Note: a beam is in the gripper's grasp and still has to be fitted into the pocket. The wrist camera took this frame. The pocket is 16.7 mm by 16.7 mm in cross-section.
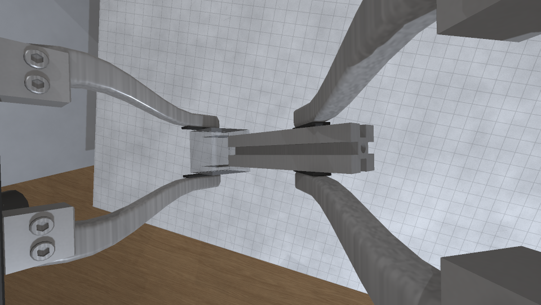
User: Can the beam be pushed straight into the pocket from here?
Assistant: Yes. It's lined up and straight, so push it straight in.
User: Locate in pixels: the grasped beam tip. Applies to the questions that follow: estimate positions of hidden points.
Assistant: (240, 150)
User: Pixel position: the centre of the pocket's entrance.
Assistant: (232, 151)
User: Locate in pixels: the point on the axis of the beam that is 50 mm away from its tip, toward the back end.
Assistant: (321, 149)
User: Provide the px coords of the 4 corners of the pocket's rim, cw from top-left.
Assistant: (218, 135), (244, 135), (244, 165), (218, 167)
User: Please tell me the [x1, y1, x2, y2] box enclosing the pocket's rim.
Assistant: [218, 135, 244, 167]
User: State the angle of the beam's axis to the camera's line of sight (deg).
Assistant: 35.3°
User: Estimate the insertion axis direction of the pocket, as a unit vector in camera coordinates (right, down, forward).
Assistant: [-0.68, 0.01, 0.74]
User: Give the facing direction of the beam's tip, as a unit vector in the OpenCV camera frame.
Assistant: [-0.68, 0.01, 0.74]
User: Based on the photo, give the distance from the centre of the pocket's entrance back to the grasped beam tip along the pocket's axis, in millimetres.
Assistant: 8 mm
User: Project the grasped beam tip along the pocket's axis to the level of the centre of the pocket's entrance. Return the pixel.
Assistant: (232, 151)
